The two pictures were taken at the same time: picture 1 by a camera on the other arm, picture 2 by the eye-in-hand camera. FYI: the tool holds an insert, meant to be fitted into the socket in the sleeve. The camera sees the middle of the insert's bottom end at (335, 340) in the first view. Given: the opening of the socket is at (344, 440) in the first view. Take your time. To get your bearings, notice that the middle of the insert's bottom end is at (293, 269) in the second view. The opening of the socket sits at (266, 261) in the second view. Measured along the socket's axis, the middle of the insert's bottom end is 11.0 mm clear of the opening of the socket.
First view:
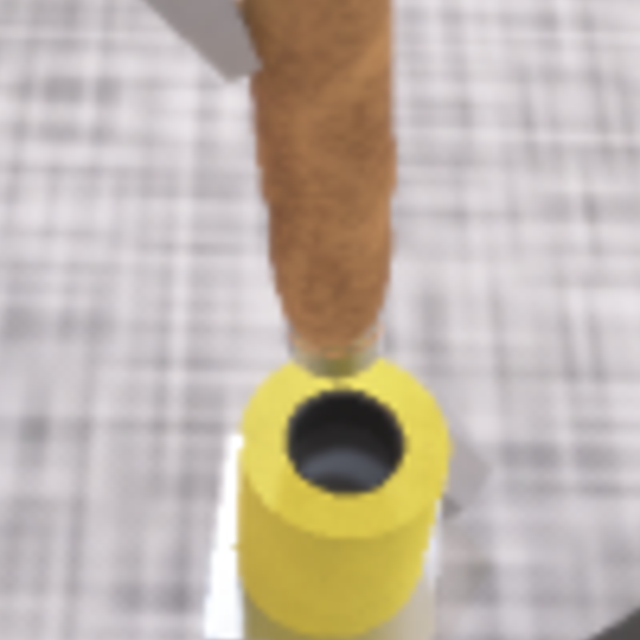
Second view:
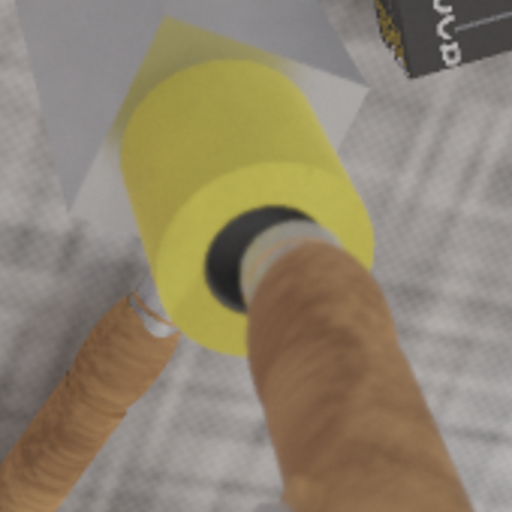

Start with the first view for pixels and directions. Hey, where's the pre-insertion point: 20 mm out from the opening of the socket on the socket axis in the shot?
(361, 337)

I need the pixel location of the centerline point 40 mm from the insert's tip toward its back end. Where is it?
(321, 60)

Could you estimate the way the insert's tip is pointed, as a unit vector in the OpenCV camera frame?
[0.05, 0.70, 0.71]

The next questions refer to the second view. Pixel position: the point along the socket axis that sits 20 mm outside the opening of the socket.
(313, 373)

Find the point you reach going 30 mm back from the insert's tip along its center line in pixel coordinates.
(351, 430)

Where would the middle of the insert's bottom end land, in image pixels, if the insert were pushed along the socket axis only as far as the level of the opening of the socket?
(268, 212)

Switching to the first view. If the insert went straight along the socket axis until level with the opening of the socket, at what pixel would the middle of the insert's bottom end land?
(327, 396)

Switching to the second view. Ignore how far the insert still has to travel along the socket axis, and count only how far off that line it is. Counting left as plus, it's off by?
-2.1 mm

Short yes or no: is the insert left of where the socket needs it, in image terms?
No

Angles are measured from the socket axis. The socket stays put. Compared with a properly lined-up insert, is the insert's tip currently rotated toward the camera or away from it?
The tip is rotated 7° away from the camera.

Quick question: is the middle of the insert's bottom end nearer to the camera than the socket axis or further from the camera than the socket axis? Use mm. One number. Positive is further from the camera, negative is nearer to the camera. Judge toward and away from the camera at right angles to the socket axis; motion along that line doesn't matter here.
-5.2

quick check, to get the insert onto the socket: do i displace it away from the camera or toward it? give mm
away from the camera, 5.2 mm

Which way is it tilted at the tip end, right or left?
right

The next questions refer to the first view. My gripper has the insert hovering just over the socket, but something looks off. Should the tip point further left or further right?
Further left.

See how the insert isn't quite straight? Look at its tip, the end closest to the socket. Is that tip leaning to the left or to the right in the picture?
Right
